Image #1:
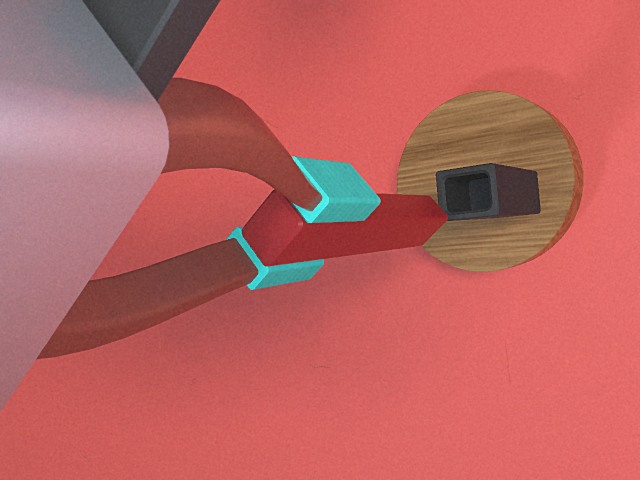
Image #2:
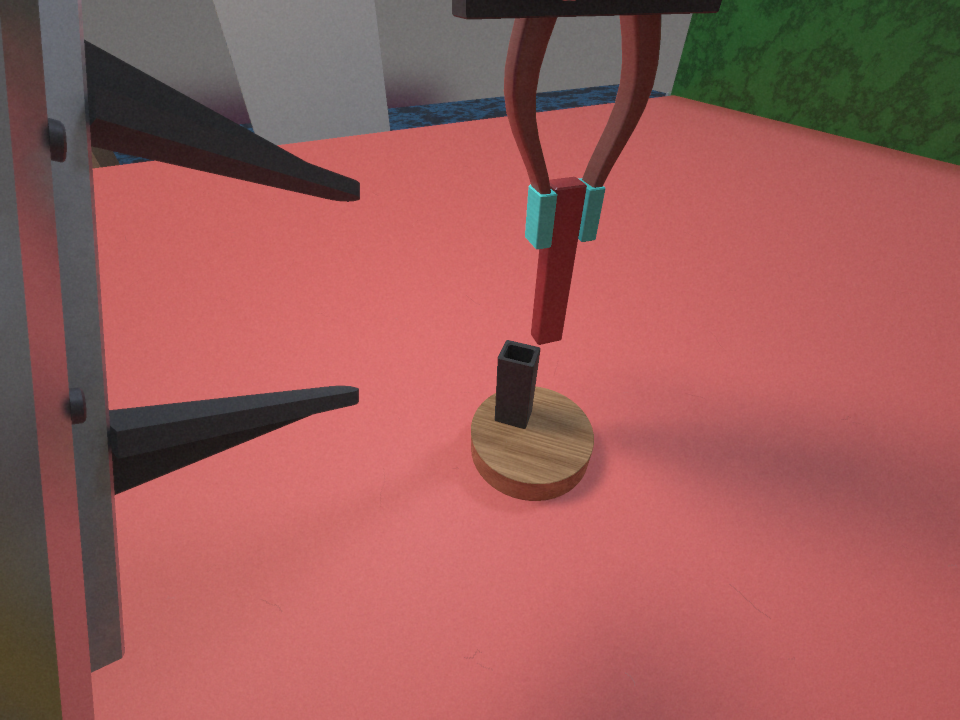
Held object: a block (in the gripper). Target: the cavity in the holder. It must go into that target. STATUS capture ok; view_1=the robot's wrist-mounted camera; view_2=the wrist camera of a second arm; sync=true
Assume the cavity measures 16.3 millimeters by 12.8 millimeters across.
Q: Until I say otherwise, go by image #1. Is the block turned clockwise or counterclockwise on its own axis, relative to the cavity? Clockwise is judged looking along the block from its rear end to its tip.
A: Counterclockwise
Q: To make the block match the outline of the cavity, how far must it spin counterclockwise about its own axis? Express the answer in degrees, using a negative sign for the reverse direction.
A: -38
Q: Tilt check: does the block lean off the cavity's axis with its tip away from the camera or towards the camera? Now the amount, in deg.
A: 1° away
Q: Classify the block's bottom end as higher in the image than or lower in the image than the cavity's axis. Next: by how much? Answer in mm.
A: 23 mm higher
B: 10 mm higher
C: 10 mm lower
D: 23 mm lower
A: C
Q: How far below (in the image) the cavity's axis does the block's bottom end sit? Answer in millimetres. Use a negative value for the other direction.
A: 10
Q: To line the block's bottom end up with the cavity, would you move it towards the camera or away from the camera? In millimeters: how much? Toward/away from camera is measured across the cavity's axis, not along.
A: 12 mm towards
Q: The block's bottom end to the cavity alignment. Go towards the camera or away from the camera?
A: Towards
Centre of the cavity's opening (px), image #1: (466, 192)
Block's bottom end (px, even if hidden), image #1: (424, 220)
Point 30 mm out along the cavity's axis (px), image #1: (432, 191)
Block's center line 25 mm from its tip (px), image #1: (393, 222)
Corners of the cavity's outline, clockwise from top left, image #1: (443, 178), (486, 171), (490, 208), (446, 212)
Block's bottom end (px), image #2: (545, 337)
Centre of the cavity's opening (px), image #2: (519, 352)
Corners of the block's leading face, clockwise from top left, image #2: (531, 334), (552, 329), (560, 340), (538, 345)
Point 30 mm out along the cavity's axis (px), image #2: (523, 311)
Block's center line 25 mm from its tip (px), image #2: (550, 302)
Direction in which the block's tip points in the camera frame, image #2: [0.00, 0.74, 0.67]
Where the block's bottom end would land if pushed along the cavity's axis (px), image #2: (544, 348)
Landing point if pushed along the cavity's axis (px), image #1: (434, 220)
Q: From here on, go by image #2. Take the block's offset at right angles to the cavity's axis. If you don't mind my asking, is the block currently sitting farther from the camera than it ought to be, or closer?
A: farther
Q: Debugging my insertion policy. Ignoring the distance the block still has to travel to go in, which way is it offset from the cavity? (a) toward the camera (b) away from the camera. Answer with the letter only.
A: b
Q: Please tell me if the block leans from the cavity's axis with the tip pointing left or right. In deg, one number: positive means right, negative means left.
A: 1
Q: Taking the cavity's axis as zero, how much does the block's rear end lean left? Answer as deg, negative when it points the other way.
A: 1
